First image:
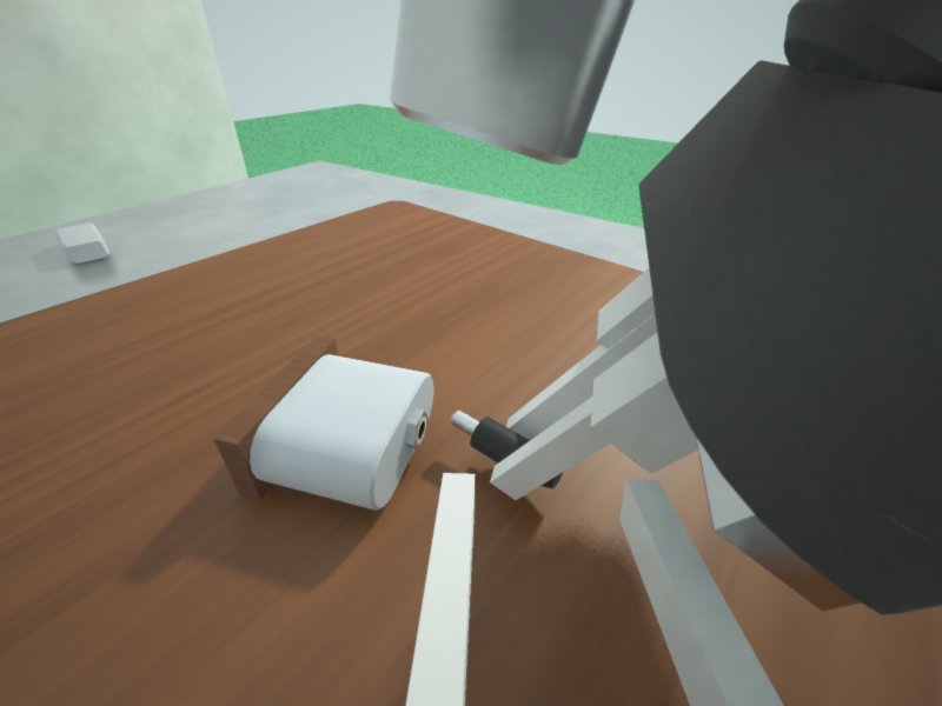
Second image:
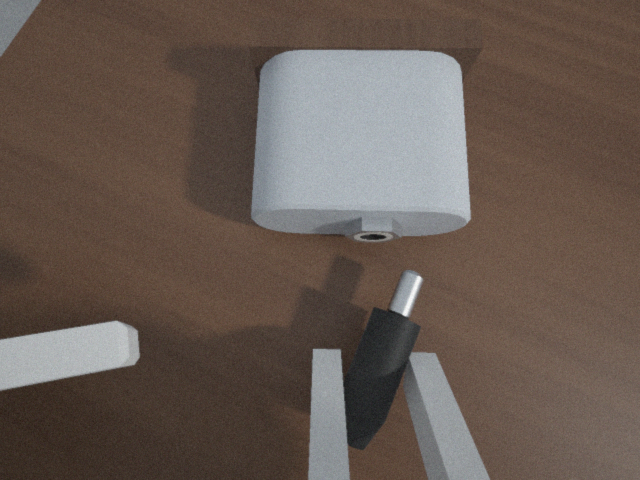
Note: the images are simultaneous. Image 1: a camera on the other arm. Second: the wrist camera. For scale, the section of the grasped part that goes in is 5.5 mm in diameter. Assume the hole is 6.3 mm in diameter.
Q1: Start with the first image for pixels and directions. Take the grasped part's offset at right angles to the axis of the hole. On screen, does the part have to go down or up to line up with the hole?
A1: Down

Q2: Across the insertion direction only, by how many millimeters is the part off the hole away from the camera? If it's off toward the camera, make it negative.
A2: +7 mm

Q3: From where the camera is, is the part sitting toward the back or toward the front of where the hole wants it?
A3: back

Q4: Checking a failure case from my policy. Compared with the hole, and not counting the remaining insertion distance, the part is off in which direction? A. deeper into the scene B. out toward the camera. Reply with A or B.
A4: A

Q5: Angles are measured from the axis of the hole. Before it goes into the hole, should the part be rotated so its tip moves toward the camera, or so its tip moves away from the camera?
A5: It should be rotated so its tip moves toward the camera.

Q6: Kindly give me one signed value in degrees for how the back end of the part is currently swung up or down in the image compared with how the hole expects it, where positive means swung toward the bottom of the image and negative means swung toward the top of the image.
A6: +17°
